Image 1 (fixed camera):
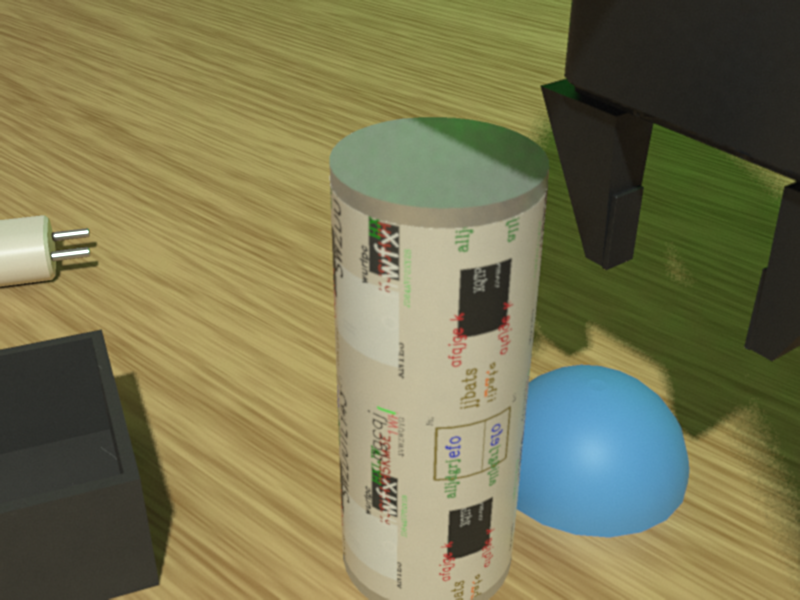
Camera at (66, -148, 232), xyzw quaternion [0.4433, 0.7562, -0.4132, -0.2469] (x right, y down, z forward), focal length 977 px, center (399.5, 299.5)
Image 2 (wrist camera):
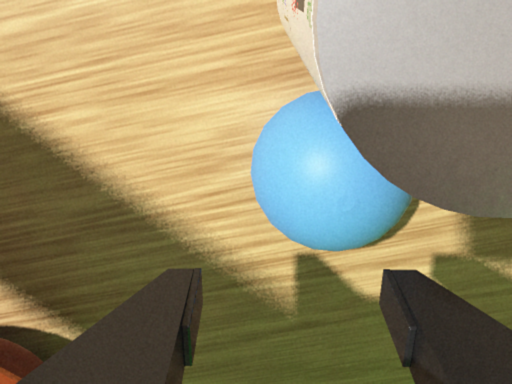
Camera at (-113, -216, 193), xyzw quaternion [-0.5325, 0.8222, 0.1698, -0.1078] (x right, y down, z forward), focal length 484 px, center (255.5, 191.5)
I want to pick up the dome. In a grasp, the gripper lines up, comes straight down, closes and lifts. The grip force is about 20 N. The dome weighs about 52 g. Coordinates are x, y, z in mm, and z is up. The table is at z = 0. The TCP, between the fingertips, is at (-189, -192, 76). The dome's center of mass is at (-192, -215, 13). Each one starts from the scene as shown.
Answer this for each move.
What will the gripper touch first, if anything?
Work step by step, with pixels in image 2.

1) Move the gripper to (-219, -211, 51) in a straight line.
Path of the gripper's tip: (291, 285) to (369, 292)
Height above the table: 76 mm to 51 mm
Nothing is in the way.
Answer: Nothing

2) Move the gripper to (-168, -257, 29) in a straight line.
Path of the gripper's tip: (291, 285) to (435, 90)
Height above the table: 76 mm to 29 mm
After 65 mm, the body of the gripper hits the can at (510, 215).
Answer: The can

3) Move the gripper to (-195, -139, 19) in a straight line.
Path of the gripper's tip: (291, 285) to (169, 261)
Height above the table: 76 mm to 19 mm
Nothing is in the way.
Answer: Nothing
